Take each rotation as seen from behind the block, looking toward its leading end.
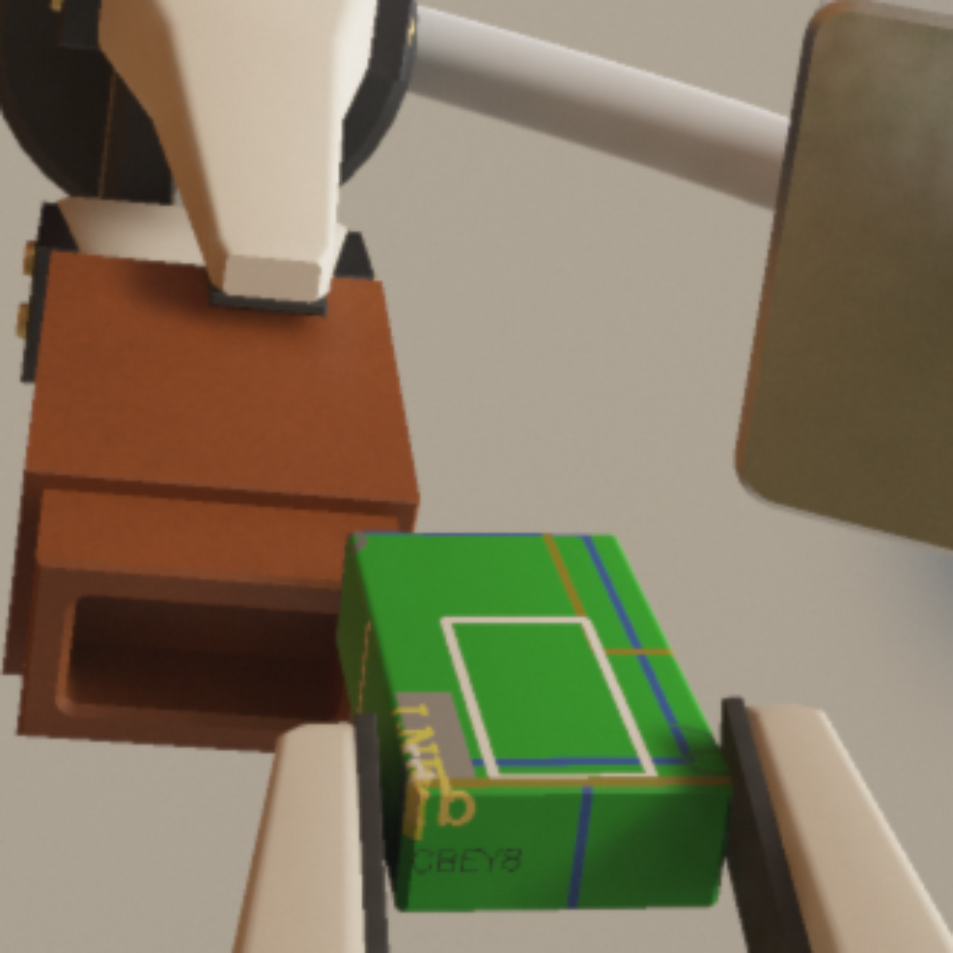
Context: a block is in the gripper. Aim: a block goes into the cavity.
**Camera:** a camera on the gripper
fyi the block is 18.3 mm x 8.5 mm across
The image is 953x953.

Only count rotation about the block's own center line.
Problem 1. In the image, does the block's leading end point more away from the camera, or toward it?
away
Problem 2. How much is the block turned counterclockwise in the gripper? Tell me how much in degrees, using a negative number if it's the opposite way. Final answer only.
-8
